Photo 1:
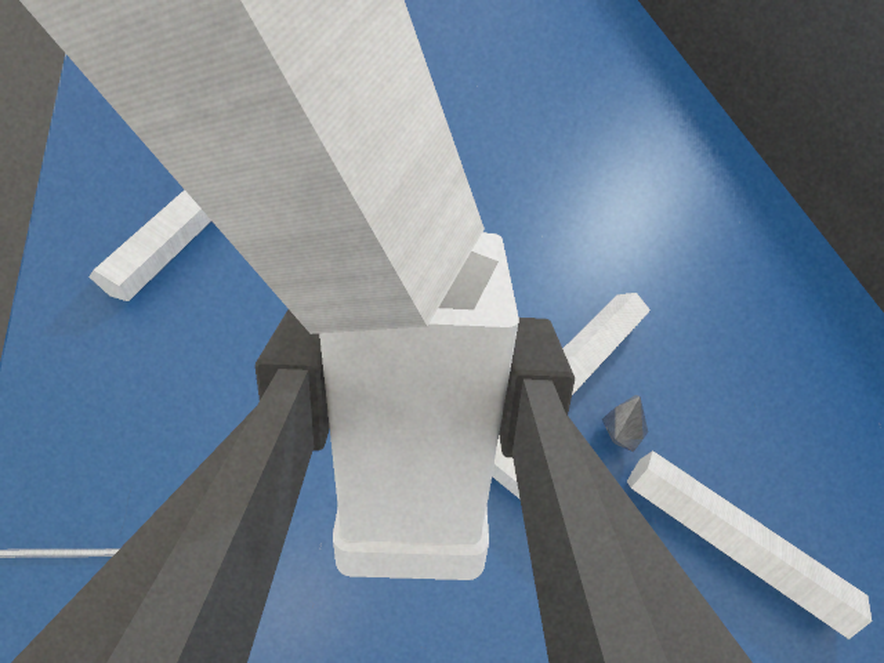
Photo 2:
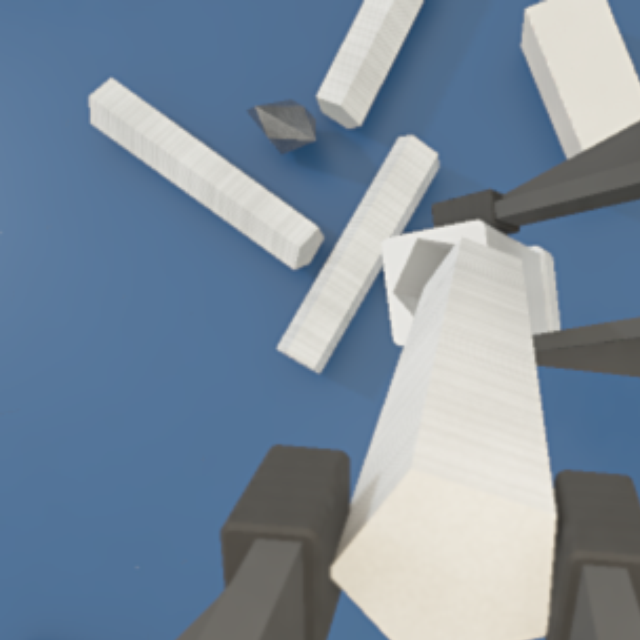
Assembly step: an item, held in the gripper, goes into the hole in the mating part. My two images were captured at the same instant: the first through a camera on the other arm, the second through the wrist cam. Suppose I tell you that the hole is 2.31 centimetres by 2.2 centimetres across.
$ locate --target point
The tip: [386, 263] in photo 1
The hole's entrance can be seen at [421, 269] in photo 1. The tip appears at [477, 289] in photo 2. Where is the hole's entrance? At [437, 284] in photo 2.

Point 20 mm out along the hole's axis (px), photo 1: [426, 126]
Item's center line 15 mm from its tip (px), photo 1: [324, 155]
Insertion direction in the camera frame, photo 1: [-0.05, 0.81, 0.59]
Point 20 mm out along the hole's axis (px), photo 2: [401, 274]
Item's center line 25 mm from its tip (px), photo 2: [474, 319]
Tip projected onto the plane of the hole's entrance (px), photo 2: [488, 292]
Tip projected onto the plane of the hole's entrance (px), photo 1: [387, 317]

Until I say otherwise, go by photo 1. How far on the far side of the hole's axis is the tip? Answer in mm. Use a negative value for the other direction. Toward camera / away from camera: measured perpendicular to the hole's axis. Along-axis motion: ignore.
-12

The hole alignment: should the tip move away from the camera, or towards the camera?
Away

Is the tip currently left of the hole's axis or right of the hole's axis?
Left

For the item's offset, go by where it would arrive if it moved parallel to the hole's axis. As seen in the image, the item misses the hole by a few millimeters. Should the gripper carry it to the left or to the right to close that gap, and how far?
To the right, 5 mm

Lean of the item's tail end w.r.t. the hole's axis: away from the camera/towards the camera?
Towards

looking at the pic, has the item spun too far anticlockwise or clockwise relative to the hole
clockwise

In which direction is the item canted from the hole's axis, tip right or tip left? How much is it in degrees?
22.2 degrees right

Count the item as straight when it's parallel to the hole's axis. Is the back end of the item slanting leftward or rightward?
It slants leftward.
